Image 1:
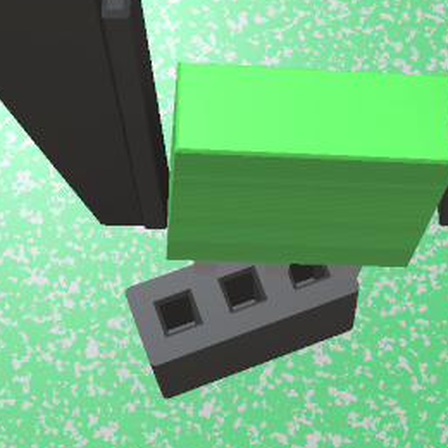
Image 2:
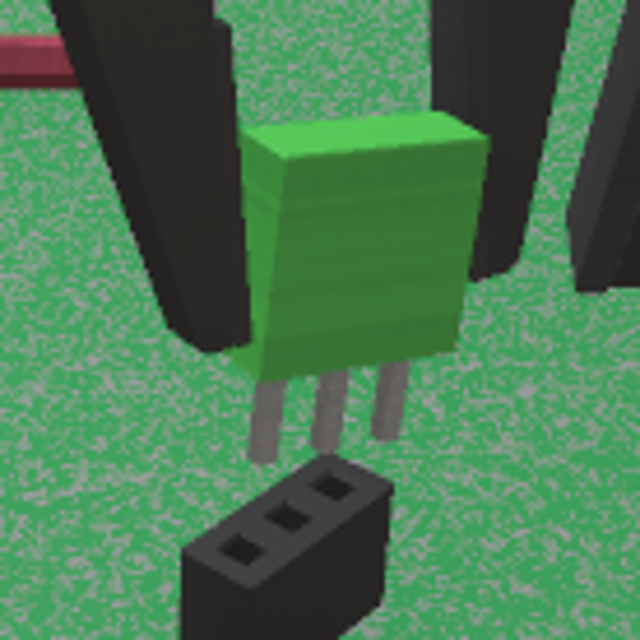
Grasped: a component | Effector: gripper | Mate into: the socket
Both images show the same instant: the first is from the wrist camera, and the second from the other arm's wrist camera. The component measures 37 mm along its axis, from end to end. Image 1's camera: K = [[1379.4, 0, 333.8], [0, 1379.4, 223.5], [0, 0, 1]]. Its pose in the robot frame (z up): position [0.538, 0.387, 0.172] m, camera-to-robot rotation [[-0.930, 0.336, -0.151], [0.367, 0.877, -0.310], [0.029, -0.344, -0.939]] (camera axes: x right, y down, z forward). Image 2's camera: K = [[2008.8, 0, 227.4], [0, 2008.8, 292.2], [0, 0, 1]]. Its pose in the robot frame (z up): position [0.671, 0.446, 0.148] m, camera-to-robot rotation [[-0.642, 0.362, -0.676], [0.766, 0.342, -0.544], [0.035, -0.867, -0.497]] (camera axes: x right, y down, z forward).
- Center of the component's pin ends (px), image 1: [275, 266]
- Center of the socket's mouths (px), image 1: [242, 289]
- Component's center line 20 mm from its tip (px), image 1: [296, 191]
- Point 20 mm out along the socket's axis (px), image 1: [236, 232]
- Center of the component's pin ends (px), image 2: [324, 448]
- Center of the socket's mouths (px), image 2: [290, 515]
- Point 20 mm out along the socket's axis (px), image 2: [300, 361]
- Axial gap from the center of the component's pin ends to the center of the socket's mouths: 8 mm
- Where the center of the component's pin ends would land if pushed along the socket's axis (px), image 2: [319, 505]
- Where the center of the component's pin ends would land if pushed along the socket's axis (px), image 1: [276, 287]

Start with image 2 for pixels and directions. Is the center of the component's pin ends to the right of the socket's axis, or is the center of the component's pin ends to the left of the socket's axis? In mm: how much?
3 mm right

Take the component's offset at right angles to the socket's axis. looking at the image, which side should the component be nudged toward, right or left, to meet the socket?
left

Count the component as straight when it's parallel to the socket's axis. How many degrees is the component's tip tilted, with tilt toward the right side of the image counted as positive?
-3.4°

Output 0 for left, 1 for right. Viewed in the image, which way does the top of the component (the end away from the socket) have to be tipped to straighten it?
0

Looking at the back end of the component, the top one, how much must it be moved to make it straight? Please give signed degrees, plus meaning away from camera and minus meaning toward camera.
-6.8°

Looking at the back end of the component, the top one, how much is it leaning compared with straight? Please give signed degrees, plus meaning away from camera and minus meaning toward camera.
+6.8°

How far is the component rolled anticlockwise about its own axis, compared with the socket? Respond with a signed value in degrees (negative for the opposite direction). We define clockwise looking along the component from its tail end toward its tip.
-20.6

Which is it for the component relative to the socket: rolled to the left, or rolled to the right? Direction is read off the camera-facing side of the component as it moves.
Left

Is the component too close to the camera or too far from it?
Too far

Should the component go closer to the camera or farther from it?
Closer

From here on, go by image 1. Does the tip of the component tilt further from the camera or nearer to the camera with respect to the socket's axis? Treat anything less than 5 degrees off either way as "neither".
neither

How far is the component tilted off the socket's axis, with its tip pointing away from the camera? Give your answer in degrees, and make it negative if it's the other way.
-3.3

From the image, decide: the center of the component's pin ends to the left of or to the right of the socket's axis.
Right
